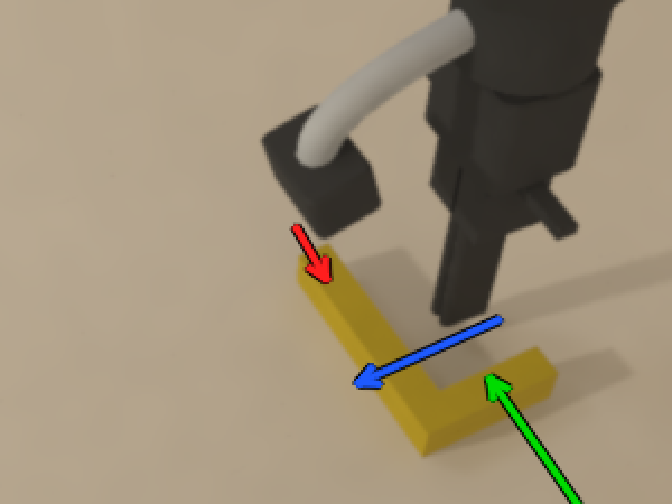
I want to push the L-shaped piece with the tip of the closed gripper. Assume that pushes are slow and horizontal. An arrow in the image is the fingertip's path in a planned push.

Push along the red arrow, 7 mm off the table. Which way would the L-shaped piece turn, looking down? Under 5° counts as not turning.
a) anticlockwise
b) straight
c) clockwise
b
